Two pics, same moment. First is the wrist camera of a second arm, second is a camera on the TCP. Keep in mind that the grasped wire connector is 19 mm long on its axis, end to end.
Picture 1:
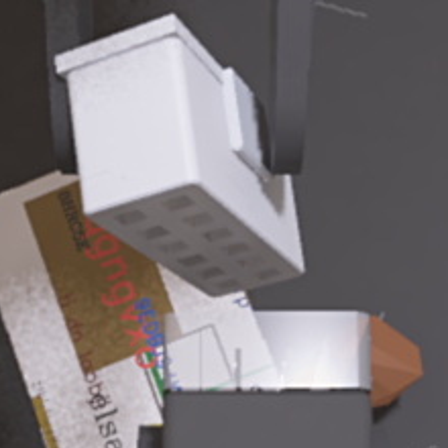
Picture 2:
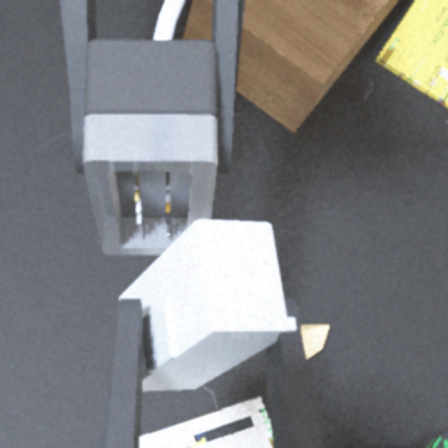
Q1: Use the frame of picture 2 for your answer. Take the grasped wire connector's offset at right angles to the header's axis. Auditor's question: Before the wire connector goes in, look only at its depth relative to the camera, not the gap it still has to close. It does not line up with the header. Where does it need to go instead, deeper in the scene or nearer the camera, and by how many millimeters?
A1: Deeper in the scene, 9 mm
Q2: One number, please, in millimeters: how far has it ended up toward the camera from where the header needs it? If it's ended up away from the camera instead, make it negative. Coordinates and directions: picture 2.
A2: +9 mm
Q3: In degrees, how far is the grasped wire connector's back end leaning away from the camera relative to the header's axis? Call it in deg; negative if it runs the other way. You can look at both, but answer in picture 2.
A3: -1
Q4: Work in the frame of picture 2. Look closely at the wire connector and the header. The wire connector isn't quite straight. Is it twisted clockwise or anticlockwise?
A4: clockwise
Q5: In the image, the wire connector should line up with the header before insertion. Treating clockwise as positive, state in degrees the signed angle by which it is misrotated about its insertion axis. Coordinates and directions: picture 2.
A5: +23°
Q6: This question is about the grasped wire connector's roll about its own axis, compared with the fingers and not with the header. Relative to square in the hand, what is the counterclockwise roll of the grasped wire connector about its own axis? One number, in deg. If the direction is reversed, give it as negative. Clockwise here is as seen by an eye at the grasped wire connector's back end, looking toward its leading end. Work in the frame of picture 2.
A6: -23
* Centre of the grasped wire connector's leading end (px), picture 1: (205, 248)
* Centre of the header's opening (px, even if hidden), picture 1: (258, 371)
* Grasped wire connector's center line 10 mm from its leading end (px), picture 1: (194, 173)
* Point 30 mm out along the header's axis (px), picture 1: (257, 158)
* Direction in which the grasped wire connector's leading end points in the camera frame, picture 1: [0.13, 0.98, -0.16]
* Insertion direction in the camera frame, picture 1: [0.00, 0.98, -0.18]
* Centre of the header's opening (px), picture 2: (152, 214)
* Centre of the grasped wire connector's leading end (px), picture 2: (188, 263)
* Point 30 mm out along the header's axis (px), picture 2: (151, 361)
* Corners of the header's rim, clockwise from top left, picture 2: (108, 171), (192, 171), (188, 248), (120, 248)
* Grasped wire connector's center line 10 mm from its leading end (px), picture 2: (196, 314)
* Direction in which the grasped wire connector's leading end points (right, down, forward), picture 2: [-0.13, -0.96, 0.24]
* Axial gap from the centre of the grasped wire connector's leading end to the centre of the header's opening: 13 mm
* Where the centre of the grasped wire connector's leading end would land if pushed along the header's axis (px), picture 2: (188, 195)
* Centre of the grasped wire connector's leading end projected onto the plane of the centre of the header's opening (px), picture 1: (204, 350)
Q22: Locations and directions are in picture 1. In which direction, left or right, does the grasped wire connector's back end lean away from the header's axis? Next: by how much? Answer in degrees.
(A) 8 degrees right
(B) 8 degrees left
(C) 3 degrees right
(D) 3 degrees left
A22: B
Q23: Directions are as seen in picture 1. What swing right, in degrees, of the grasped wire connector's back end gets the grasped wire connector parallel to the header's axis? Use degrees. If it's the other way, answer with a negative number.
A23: +8
